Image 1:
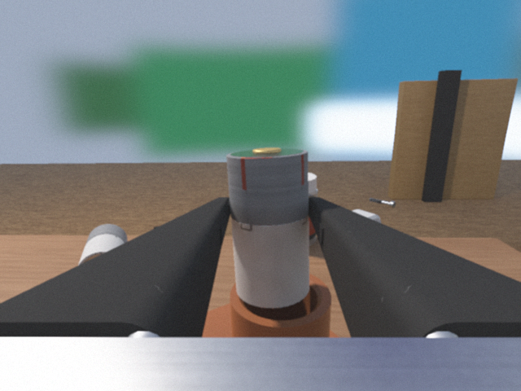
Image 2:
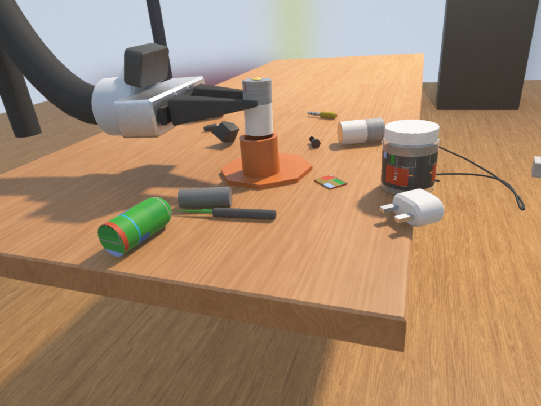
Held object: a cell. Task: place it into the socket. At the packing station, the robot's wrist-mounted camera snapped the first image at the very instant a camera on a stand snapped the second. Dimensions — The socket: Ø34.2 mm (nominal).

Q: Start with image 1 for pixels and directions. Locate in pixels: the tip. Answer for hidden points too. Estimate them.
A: [272, 286]
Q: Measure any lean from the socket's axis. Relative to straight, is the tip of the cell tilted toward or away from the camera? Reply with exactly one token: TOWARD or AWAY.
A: TOWARD
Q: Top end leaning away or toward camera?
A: away
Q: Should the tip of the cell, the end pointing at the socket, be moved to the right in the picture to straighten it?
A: No
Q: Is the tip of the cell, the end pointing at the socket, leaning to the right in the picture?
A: Yes
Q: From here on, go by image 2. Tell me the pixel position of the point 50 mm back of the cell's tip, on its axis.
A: [257, 89]
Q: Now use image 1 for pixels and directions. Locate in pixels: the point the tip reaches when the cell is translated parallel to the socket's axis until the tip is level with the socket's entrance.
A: [272, 292]
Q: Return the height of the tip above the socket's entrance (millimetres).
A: 3 mm
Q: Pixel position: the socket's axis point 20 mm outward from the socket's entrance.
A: [280, 252]
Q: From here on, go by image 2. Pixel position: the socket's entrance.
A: [258, 135]
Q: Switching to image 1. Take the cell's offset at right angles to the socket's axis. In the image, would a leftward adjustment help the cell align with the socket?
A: No
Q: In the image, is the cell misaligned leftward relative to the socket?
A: Yes
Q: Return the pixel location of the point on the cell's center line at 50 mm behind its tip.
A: [268, 178]
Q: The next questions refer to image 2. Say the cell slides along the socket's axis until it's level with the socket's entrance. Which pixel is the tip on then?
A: [259, 135]
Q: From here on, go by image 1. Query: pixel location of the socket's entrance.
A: [280, 292]
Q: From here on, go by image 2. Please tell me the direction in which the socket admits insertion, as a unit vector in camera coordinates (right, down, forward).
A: [0.08, 0.90, 0.43]
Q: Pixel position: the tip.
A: [259, 132]
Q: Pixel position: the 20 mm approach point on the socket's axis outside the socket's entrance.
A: [256, 119]
